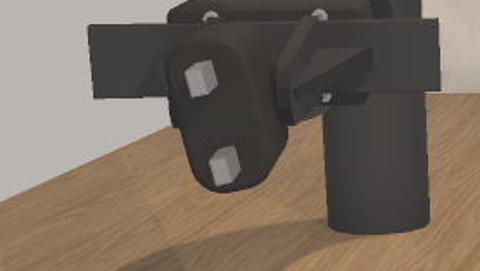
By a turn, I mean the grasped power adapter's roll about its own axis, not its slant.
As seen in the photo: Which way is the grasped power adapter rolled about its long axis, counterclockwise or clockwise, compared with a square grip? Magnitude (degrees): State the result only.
counterclockwise, 11°
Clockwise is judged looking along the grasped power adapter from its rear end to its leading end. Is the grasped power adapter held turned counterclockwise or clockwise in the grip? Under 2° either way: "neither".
clockwise
